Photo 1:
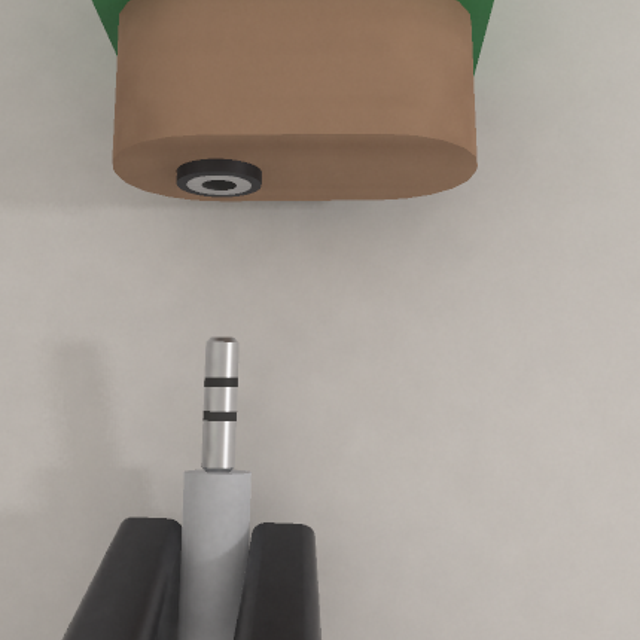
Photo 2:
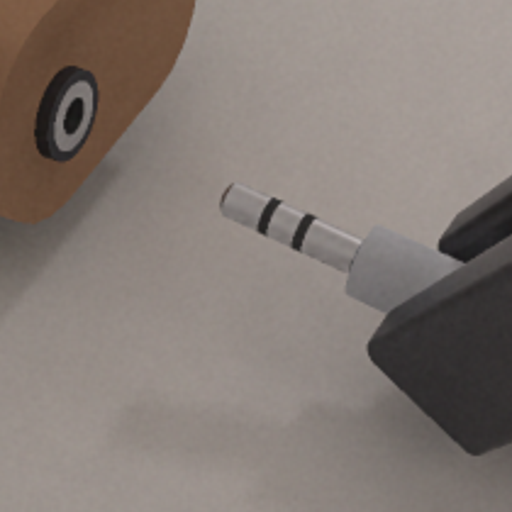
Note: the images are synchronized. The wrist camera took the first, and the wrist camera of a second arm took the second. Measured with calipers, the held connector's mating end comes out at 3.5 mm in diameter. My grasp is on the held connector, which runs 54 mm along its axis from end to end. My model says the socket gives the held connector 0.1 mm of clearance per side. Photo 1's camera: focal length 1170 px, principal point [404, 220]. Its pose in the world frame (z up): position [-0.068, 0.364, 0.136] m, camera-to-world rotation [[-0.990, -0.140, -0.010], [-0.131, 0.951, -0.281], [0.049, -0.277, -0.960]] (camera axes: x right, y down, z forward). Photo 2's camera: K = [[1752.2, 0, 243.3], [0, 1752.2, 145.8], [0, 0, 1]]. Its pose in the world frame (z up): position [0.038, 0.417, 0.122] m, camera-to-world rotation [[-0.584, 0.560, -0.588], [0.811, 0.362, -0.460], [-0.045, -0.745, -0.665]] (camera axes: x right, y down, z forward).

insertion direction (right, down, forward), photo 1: [-0.02, -0.96, 0.28]
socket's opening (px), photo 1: [219, 184]
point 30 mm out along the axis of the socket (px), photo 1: [213, 473]
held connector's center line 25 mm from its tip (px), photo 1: [213, 580]
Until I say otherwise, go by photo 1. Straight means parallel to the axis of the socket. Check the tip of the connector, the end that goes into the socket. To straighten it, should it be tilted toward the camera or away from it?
Away from it
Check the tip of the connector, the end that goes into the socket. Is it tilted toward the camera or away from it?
Toward the camera
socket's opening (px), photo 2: [73, 116]
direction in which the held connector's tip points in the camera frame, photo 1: [0.02, -0.99, 0.14]
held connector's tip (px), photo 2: [226, 196]
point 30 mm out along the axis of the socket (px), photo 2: [370, 207]
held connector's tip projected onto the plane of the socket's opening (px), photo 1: [225, 197]
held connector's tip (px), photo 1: [222, 337]
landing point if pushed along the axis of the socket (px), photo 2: [80, 150]
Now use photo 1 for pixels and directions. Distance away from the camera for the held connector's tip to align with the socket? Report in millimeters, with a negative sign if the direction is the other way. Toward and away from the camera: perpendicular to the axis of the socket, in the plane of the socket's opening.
-4
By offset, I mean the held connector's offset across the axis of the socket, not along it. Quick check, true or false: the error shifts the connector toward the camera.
False
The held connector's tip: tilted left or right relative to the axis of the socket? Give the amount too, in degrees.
right, 1°
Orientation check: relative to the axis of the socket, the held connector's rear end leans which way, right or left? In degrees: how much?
left, 1°
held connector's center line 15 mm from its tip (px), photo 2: [372, 264]
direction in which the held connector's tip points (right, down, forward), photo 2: [-0.87, -0.39, 0.28]
